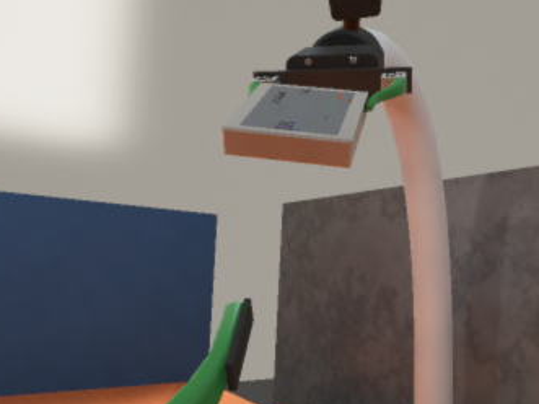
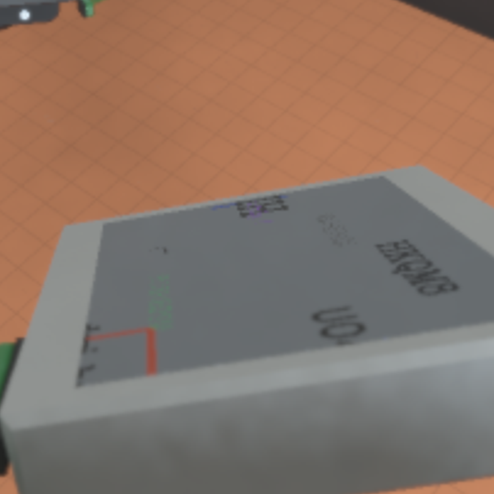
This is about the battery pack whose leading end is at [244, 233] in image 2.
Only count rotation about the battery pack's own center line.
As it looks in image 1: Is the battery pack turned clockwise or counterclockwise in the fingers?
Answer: Clockwise

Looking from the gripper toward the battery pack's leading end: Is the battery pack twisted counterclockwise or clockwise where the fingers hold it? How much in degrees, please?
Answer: Counterclockwise, 7°

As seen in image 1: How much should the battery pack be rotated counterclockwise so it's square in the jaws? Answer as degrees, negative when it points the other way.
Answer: 7
